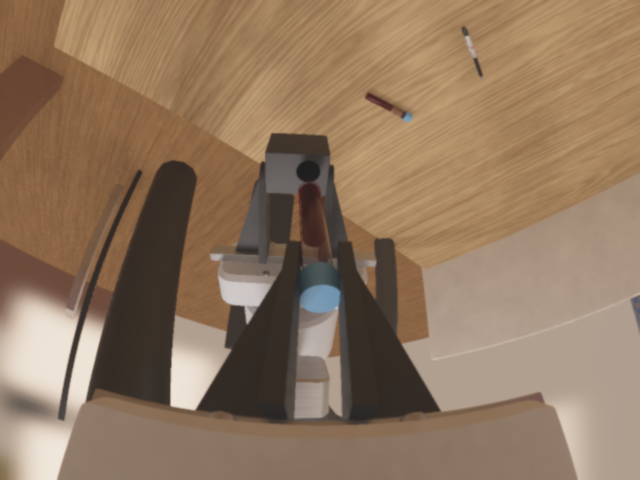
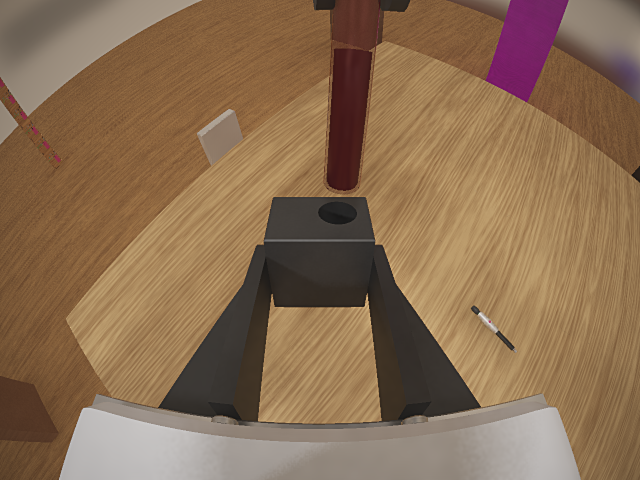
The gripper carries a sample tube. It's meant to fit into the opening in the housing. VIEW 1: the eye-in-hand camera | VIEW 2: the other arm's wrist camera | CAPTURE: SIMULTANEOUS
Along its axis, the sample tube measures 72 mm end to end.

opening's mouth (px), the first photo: (308, 171)
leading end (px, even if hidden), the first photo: (309, 189)
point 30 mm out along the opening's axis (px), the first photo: (308, 200)
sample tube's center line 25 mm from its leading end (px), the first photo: (312, 217)
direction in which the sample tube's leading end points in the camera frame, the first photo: [-0.08, -0.61, 0.79]
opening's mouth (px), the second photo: (337, 212)
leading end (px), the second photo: (341, 185)
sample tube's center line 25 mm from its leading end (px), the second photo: (348, 105)
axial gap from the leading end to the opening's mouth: 12.8 mm
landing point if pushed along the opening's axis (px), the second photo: (340, 219)
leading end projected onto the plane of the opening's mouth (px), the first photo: (309, 178)
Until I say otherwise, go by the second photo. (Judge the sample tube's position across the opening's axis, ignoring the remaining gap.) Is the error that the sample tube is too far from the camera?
No
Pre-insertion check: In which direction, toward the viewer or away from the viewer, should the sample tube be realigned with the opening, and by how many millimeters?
Away from the viewer, 3.8 mm
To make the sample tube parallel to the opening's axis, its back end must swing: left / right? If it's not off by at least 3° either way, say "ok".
ok
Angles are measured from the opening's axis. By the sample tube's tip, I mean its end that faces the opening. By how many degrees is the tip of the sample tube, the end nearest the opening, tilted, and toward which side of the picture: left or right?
2° to the left
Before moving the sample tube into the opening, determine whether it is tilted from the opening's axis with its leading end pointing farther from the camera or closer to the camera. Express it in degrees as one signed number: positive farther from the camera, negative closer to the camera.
0
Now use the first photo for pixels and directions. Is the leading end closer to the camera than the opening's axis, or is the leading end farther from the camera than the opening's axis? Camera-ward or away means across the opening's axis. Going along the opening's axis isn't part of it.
farther
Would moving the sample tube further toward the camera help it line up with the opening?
Yes
